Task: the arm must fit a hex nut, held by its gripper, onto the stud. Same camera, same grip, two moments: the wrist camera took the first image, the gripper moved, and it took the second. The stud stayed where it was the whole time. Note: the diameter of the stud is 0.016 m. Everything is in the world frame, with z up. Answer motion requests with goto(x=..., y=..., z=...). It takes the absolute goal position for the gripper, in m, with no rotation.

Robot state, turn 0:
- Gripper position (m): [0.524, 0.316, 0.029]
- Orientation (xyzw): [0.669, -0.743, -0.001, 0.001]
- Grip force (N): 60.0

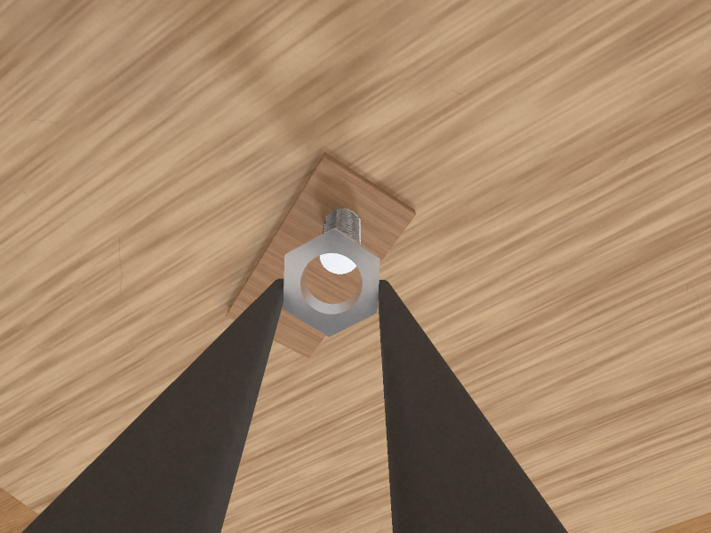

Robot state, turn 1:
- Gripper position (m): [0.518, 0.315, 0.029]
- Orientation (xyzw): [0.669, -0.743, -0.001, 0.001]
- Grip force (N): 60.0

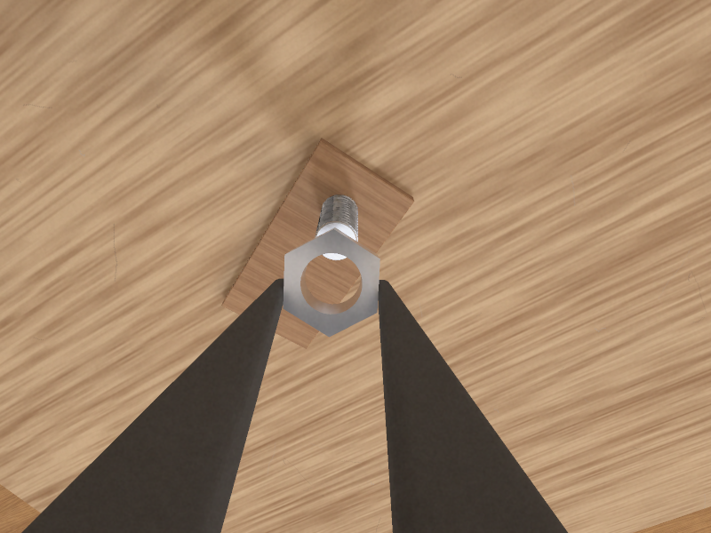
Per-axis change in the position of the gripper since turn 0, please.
[-0.006, -0.001, 0.000]
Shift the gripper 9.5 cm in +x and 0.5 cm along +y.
goto(x=0.613, y=0.320, z=0.029)
